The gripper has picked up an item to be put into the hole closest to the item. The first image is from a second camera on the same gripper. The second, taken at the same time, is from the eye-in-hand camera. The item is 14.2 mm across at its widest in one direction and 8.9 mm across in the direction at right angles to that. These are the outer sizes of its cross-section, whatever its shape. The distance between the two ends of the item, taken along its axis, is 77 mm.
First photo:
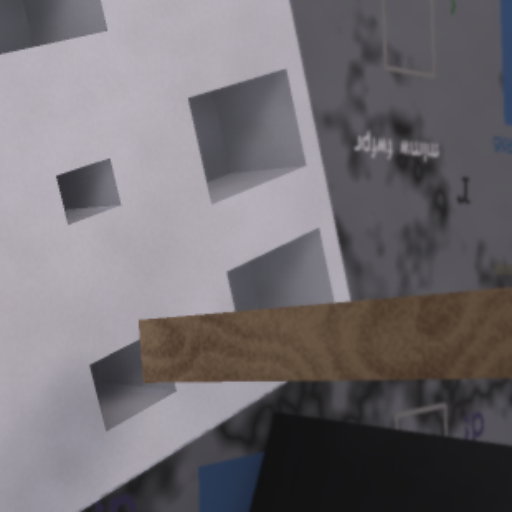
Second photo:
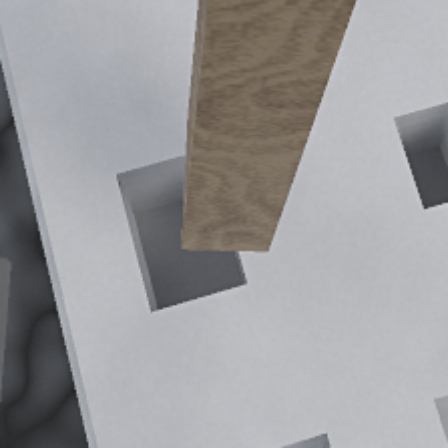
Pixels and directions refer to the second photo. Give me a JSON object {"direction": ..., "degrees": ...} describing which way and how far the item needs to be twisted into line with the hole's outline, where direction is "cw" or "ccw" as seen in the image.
{"direction": "ccw", "degrees": 17}
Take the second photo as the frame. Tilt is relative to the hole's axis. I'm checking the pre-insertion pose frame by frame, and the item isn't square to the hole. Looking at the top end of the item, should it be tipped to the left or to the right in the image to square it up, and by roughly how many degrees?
To the left, about 6°
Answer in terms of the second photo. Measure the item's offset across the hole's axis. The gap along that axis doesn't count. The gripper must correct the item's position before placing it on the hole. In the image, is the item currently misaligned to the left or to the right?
To the right
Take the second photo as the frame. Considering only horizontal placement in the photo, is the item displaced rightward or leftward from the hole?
It's displaced rightward.
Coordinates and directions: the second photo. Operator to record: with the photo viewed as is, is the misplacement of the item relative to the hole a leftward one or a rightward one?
Rightward
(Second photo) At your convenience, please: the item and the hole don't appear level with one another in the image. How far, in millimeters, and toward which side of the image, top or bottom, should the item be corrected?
Toward the bottom, 2.1 mm
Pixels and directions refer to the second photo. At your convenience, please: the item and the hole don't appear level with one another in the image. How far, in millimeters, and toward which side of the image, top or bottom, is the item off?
Toward the top, 2.1 mm
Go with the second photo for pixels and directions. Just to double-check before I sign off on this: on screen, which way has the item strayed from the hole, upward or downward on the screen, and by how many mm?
Upward, 2.1 mm
